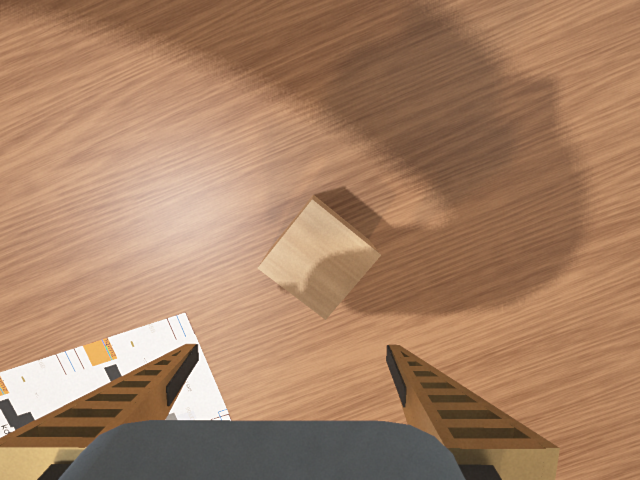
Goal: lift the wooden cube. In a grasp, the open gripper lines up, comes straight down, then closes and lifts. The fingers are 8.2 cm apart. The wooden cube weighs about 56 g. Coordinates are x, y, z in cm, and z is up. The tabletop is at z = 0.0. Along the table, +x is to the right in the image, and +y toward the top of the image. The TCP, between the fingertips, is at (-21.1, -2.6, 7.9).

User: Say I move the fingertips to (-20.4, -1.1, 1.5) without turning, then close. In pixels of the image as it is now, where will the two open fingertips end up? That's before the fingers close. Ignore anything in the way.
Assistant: (244, 276) and (378, 277)

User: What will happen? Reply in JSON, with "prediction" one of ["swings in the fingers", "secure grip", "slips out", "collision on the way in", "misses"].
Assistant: {"prediction": "slips out"}
